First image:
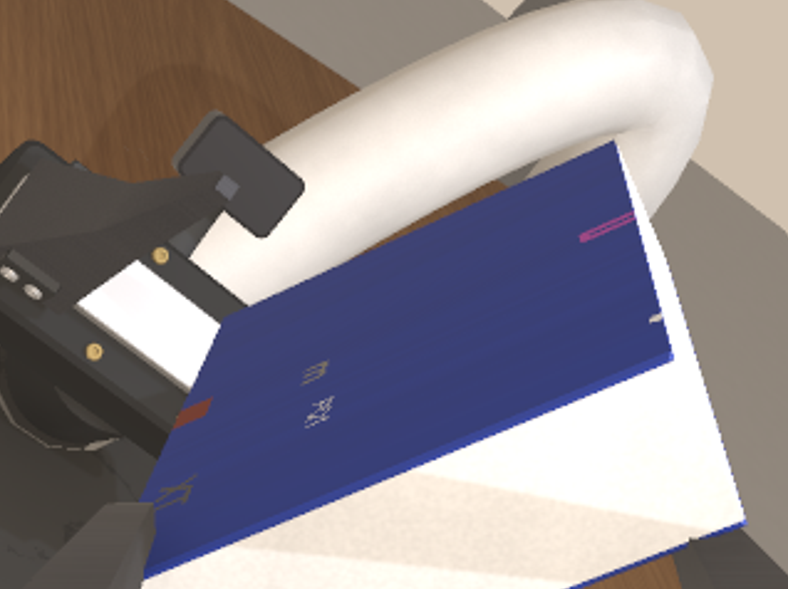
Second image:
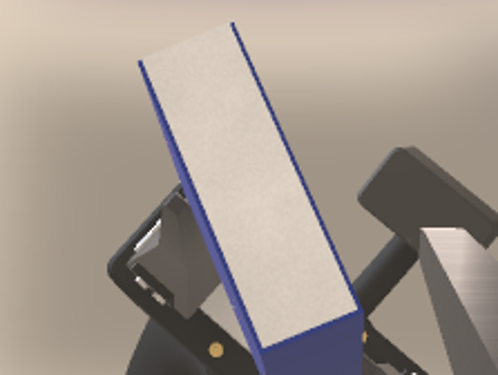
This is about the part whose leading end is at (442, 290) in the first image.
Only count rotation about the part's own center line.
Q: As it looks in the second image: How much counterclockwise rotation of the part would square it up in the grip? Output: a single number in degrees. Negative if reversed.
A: +26

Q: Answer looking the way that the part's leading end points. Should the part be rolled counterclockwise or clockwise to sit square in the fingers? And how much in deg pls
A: clockwise, 26 degrees

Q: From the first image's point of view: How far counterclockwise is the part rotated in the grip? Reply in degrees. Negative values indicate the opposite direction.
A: +26

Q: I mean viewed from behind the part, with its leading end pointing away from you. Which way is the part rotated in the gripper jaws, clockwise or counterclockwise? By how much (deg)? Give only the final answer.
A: counterclockwise, 26 degrees
